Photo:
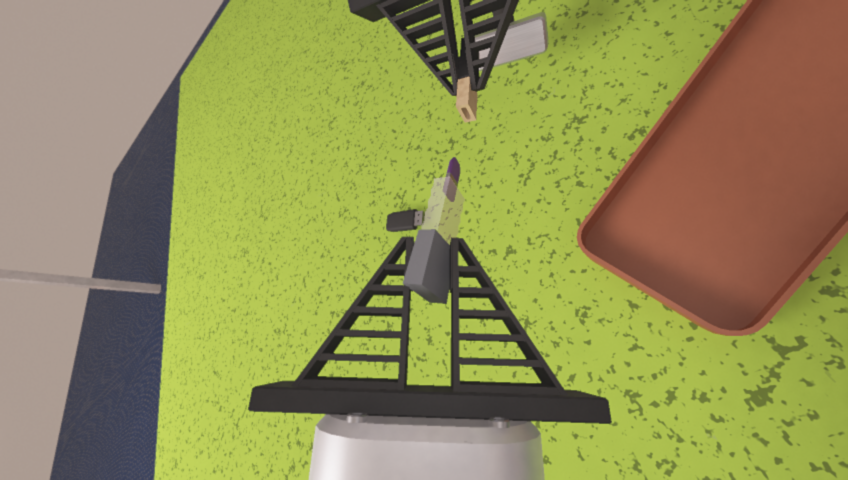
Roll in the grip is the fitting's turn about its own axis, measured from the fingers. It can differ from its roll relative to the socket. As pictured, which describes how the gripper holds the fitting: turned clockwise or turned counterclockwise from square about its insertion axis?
It's held turned counterclockwise from square.
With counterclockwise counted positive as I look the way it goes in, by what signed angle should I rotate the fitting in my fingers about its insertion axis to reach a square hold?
-27°
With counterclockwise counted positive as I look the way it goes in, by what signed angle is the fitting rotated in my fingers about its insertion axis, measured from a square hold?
27°
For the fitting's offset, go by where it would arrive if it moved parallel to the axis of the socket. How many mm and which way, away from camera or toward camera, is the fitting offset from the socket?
8.1 mm toward the camera.
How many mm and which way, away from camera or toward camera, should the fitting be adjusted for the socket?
8.1 mm away from the camera.
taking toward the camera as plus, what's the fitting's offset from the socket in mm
+8.1 mm
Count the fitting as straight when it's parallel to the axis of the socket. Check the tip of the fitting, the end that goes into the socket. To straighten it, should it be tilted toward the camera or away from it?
Toward the camera
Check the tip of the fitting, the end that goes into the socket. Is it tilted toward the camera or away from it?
Away from it
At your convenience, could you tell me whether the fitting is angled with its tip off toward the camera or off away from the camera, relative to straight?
Away
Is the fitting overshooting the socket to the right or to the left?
left
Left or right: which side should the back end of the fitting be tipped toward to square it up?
Right
